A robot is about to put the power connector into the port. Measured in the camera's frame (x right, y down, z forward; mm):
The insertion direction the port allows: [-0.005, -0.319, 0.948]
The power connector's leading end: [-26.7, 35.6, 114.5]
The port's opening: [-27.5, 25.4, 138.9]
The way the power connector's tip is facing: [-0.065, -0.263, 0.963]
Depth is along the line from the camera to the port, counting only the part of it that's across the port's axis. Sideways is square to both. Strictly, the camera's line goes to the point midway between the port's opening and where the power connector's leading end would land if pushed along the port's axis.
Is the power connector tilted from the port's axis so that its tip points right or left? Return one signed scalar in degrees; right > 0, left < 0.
-2

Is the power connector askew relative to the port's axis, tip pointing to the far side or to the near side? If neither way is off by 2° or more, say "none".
Far side

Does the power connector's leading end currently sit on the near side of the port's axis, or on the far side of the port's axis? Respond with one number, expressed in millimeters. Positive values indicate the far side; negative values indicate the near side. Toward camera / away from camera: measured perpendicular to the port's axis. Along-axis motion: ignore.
1.6

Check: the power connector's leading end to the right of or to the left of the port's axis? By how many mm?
1.2 mm right
